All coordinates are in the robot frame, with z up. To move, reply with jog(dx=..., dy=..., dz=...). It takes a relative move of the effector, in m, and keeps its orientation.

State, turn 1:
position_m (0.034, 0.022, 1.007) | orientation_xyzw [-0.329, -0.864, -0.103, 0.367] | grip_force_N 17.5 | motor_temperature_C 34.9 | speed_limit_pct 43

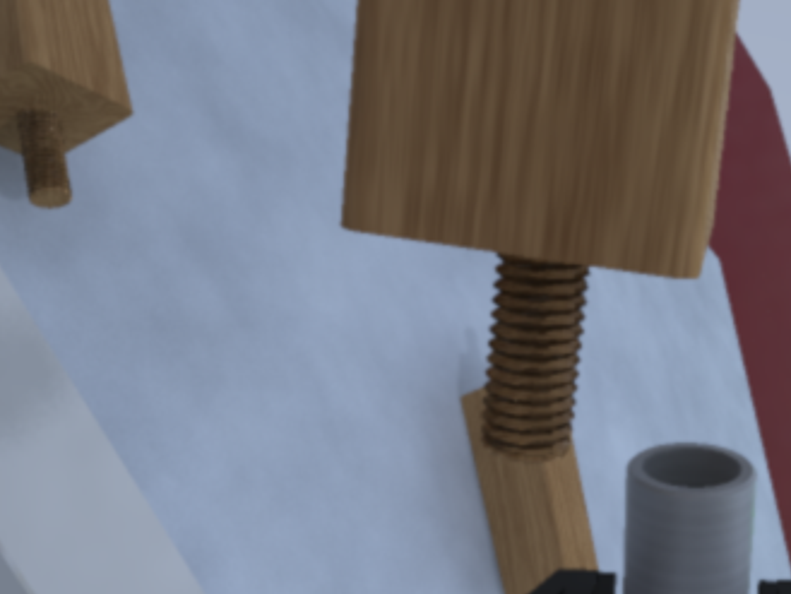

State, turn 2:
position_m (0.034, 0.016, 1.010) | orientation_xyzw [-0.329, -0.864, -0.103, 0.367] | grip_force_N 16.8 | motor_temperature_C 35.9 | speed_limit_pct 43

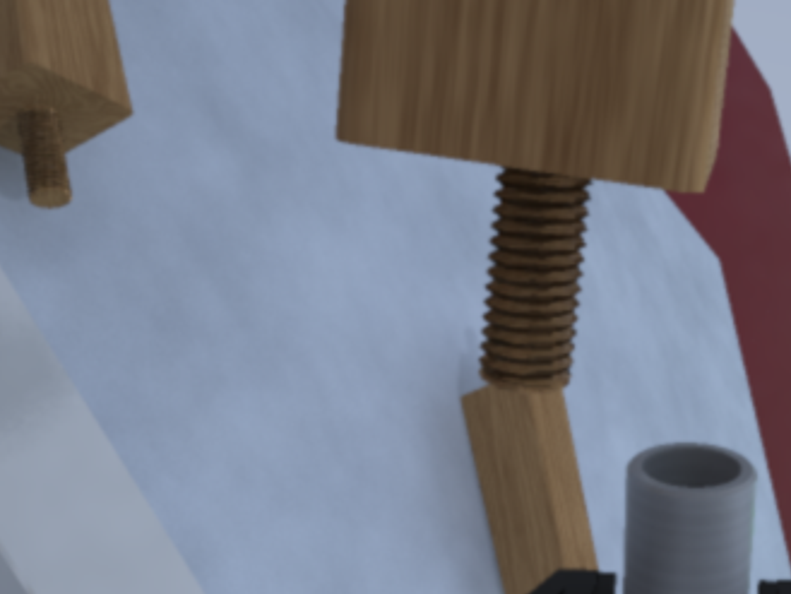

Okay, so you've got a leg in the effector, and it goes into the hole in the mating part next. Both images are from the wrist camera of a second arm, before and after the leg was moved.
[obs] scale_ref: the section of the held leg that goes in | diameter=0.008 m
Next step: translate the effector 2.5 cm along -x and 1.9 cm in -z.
jog(dx=-0.025, dy=0.000, dz=-0.019)
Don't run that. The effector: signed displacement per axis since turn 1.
(0.000, -0.006, 0.003)
